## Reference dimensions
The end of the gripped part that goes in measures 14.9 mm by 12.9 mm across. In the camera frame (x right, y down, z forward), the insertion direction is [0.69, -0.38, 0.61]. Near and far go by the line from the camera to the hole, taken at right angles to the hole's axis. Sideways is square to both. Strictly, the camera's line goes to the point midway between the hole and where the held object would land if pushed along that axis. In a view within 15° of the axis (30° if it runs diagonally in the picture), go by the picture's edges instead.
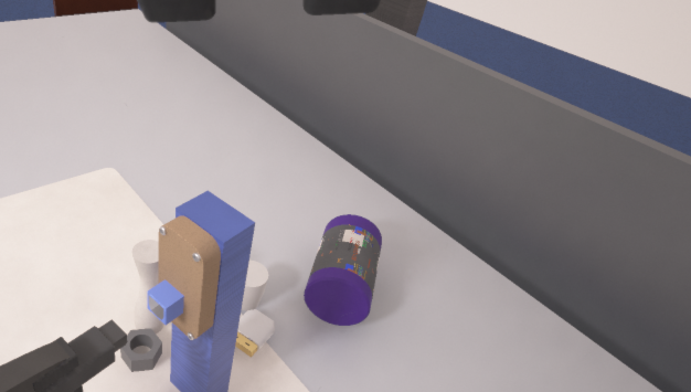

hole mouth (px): (156, 308)
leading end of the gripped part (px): (119, 333)
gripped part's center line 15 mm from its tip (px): (99, 347)
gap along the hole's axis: 28.3 mm
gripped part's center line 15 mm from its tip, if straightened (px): (99, 347)
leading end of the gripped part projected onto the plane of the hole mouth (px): (156, 308)
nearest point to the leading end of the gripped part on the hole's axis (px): (119, 333)
